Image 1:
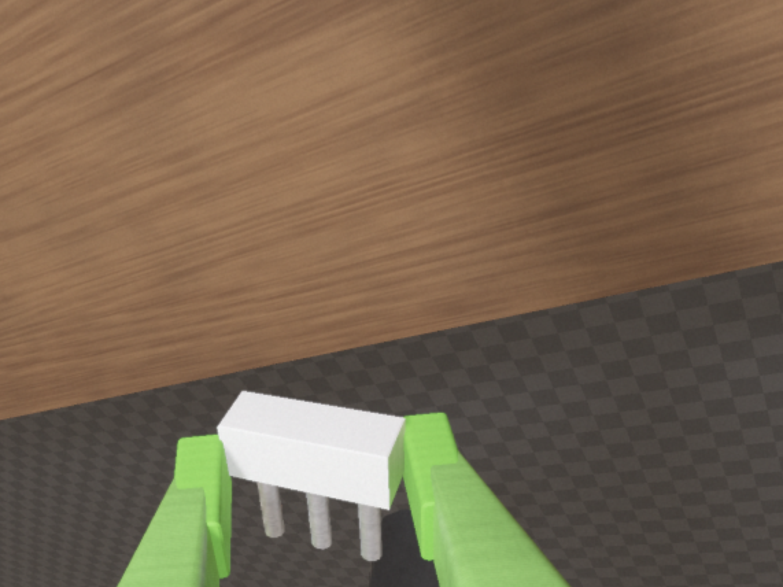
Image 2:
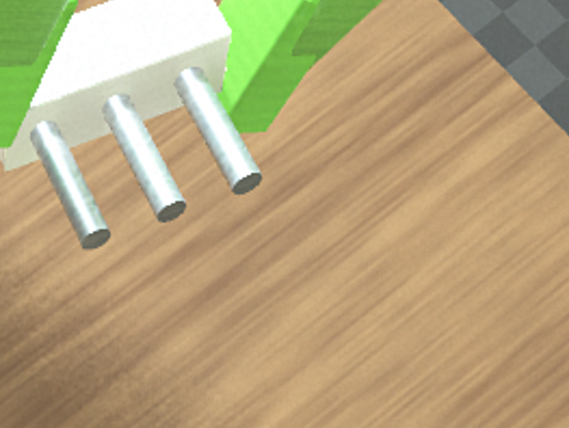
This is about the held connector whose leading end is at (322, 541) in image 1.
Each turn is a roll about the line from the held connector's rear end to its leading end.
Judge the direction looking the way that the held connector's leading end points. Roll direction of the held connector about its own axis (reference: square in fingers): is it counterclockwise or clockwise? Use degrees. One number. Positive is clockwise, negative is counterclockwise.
24.0
